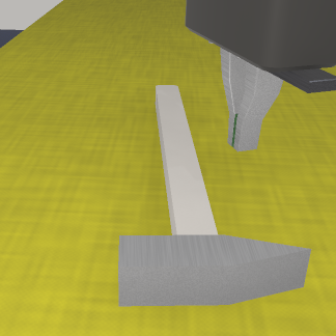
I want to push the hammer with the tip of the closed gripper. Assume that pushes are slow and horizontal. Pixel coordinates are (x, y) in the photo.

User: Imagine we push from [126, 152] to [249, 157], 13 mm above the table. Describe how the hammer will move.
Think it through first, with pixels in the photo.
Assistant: In the photo, it goes mostly right.
The center of mass is at [191, 244]. Projected to the push's height, it's at [191, 238].
The push's line passes above the center of mass.
Pushing right, above the center of mass, turns it clockwise.
Answer: It slides, and turns clockwise by about 30° (seen from above).
